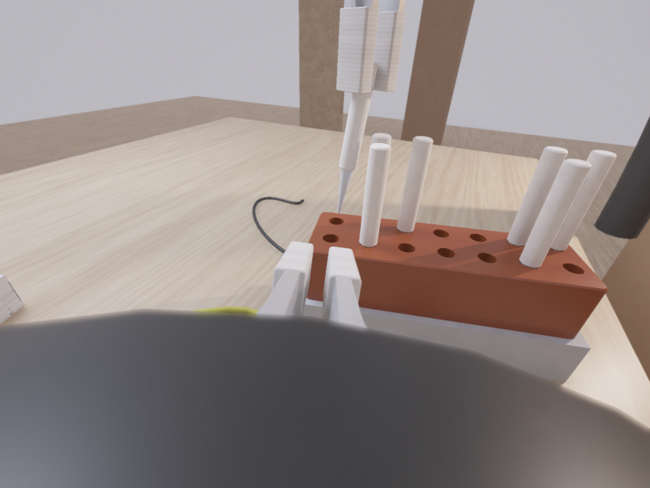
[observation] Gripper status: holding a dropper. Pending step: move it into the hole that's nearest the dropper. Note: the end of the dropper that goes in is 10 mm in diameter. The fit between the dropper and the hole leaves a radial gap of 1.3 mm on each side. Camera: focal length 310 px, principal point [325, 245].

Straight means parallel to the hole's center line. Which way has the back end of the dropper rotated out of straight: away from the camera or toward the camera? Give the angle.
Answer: Away from the camera, 5.0°

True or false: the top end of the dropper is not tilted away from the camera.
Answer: False

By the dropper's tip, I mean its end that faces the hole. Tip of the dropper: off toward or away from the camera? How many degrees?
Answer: Toward, 5.0°

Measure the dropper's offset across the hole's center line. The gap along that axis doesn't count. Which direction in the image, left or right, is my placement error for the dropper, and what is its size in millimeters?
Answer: Right, 1.4 mm

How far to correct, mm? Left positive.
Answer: 1.4 mm

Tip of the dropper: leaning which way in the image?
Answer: Left

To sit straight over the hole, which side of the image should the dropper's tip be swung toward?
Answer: Right
